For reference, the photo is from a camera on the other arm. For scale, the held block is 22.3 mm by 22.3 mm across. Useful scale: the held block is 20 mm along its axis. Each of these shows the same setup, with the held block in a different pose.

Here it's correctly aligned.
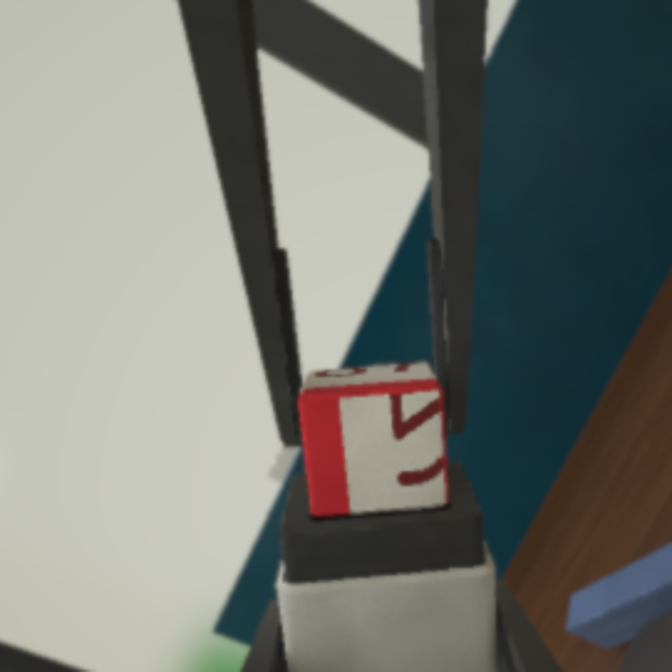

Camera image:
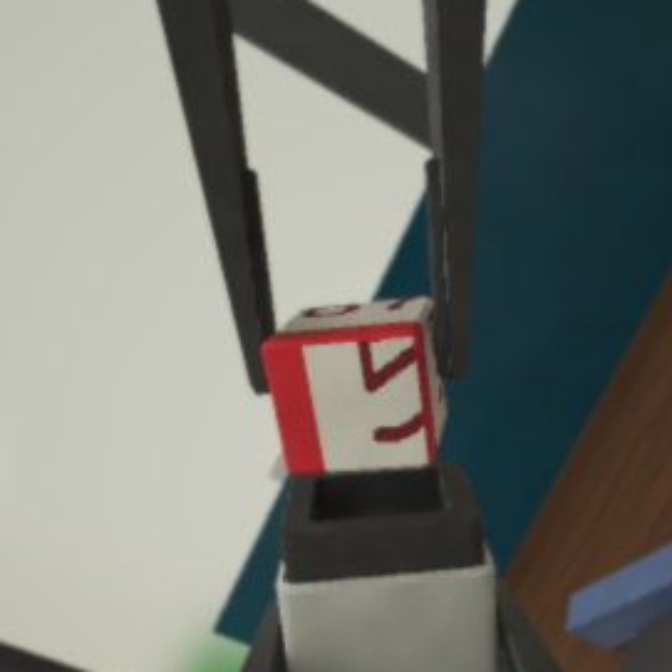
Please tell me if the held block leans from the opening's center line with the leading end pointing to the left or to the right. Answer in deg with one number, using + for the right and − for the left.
+4
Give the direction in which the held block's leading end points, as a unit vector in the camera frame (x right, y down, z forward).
[0.11, 0.89, 0.44]

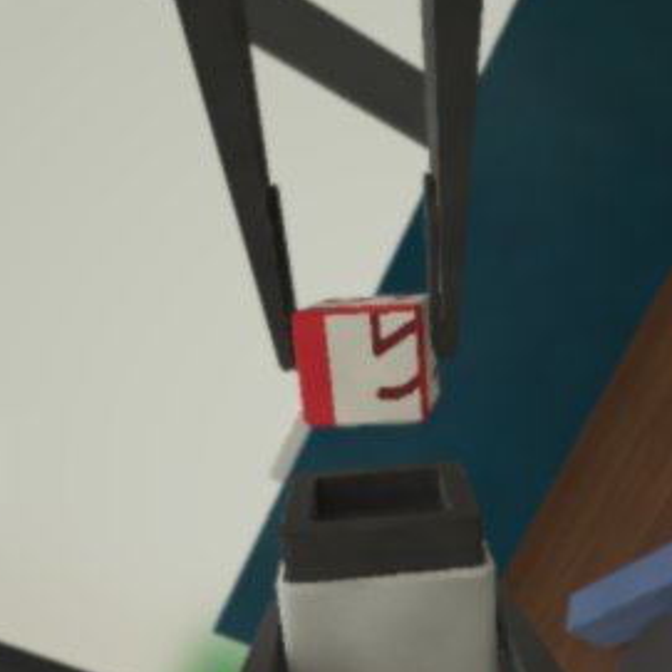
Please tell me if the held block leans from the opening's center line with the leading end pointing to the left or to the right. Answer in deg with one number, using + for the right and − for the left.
0
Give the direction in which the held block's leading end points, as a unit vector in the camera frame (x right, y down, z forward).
[0.06, 0.94, 0.34]

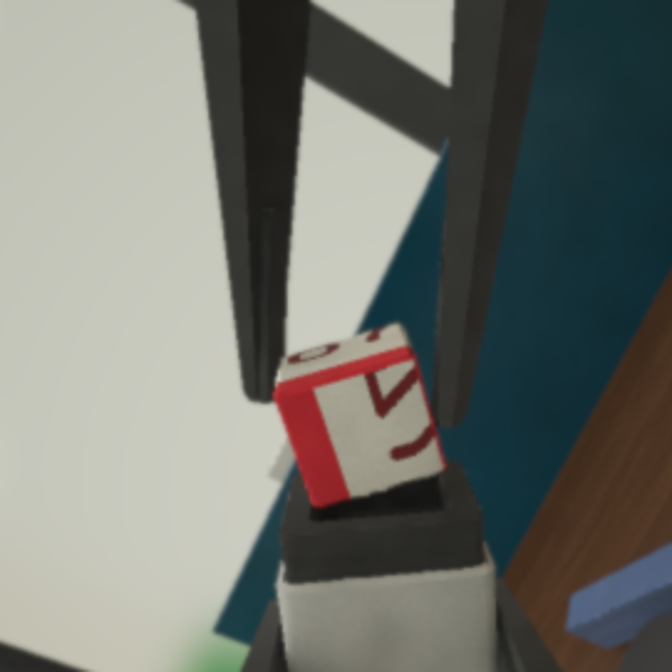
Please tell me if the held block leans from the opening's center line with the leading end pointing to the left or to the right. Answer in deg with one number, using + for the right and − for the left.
+12
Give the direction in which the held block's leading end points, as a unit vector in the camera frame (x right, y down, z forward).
[0.25, 0.86, 0.44]

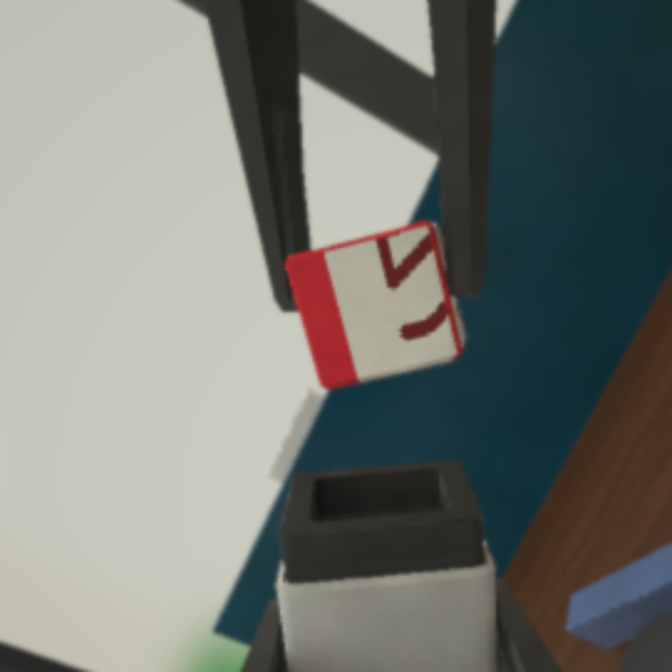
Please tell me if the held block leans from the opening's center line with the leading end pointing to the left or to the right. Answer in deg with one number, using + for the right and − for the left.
+10
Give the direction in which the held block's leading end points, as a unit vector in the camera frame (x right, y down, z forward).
[0.23, 0.93, 0.29]

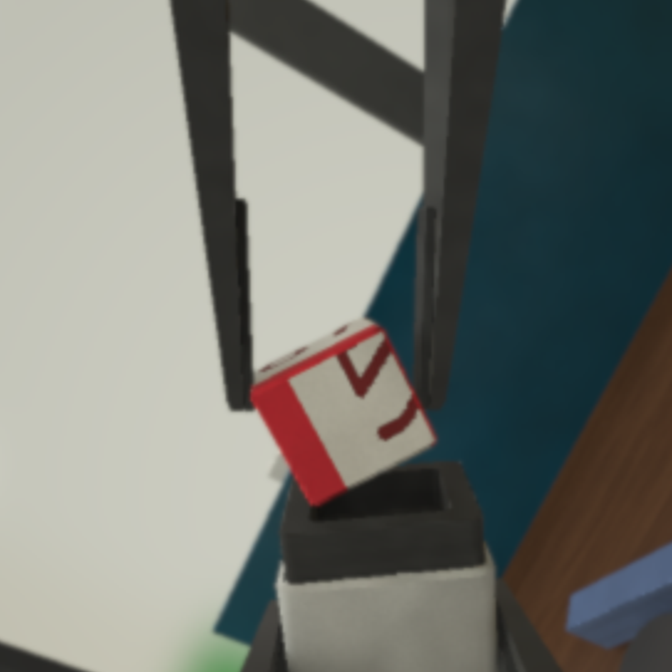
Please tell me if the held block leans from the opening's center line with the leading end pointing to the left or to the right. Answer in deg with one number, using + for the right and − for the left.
+22
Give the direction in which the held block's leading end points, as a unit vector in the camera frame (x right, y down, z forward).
[0.42, 0.84, 0.35]

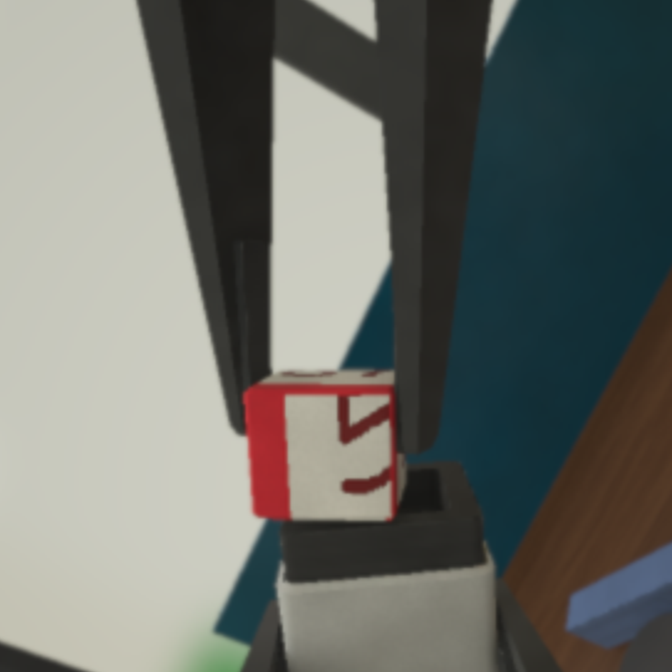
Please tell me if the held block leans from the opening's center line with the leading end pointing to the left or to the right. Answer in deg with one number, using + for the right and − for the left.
-4
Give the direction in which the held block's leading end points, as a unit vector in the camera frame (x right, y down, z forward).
[0.00, 0.96, 0.29]

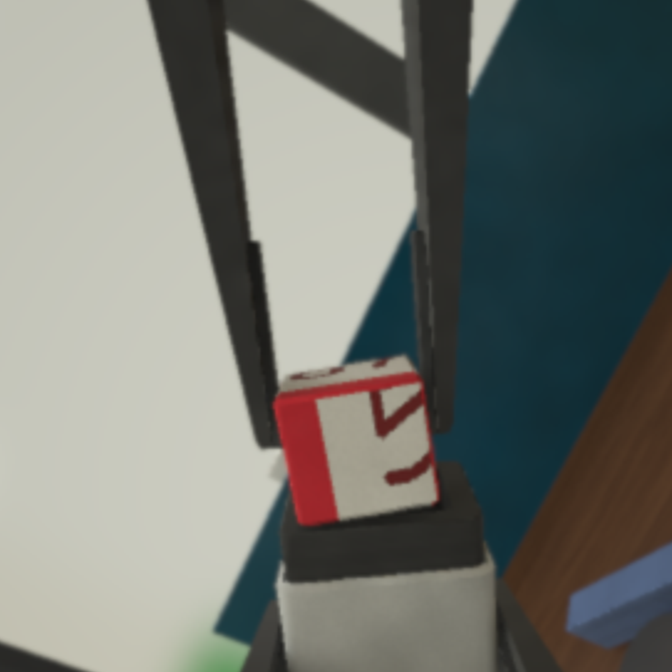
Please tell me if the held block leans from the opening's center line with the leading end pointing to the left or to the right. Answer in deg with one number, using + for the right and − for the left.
+4
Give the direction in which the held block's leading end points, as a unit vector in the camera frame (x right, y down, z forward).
[0.14, 0.93, 0.34]
